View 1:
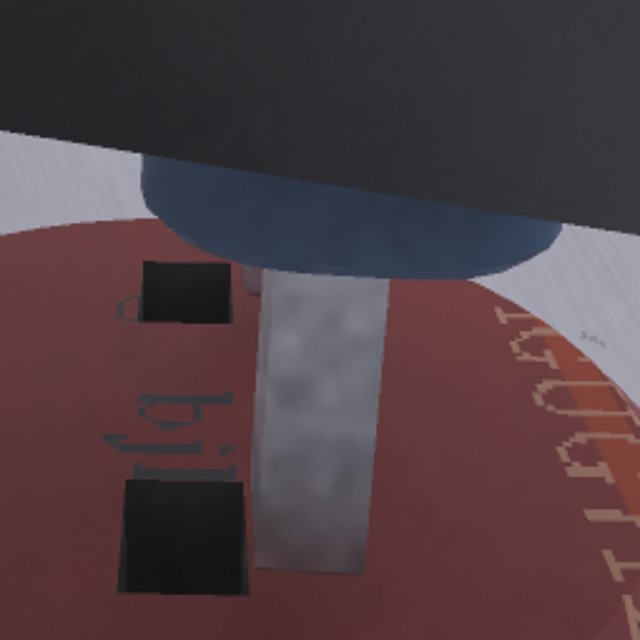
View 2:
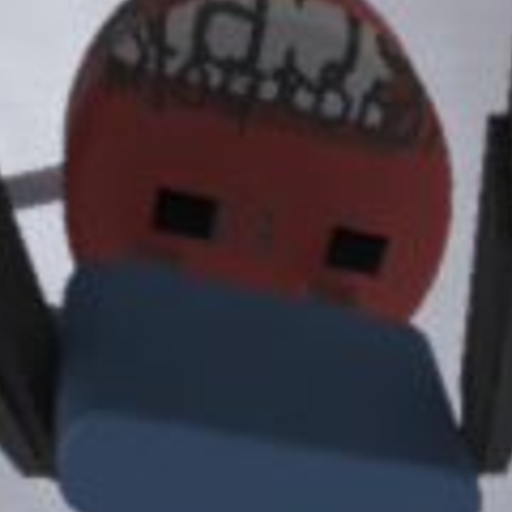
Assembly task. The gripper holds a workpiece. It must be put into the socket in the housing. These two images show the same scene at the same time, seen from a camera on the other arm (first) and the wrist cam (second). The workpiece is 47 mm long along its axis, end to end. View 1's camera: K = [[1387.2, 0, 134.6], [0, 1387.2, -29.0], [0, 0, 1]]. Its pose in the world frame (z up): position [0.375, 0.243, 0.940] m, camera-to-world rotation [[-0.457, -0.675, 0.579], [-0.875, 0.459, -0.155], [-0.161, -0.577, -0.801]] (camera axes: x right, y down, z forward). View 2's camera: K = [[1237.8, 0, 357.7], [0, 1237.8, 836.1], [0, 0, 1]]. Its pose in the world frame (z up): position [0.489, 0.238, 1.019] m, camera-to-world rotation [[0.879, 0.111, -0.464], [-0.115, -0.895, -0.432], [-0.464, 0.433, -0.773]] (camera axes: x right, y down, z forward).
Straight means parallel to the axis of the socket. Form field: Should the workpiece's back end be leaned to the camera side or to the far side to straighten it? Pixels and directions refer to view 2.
The back end should be leaned 2° to the camera side.
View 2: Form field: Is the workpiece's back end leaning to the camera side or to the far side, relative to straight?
The back end leans 2° to the far side.
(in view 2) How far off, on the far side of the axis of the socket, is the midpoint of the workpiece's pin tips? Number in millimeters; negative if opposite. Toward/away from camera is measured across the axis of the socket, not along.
3.0
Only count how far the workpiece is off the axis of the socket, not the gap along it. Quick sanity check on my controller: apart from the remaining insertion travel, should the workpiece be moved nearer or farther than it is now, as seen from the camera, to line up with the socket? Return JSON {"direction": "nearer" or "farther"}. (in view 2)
{"direction": "nearer"}
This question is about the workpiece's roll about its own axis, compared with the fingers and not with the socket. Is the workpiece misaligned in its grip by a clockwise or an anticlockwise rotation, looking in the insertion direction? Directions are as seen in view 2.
Clockwise
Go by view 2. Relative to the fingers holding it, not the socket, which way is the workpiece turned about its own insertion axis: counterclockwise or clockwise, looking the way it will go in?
Clockwise
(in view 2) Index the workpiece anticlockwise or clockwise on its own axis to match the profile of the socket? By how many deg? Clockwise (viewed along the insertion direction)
anticlockwise, 1 degree
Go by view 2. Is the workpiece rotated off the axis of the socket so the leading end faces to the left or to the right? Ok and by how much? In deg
right, 1 degree
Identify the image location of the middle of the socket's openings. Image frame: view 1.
(185, 393)
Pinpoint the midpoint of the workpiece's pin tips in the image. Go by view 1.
(288, 381)
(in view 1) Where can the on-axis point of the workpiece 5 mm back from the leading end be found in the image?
(295, 283)
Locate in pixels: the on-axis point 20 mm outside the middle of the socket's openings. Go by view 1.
(186, 6)
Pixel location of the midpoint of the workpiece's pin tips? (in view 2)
(240, 276)
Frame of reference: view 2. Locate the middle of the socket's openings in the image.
(272, 233)
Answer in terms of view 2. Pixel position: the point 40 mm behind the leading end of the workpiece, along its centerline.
(272, 462)
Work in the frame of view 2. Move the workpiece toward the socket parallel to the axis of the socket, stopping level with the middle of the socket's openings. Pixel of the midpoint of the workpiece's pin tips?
(238, 266)
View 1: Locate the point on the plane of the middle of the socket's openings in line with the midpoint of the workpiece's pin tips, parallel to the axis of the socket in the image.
(287, 434)
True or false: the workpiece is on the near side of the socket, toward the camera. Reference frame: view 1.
True
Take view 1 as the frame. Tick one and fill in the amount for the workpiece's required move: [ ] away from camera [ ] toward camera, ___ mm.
Away from camera, 3.2 mm
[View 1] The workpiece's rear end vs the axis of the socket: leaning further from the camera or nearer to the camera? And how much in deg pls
0 degrees
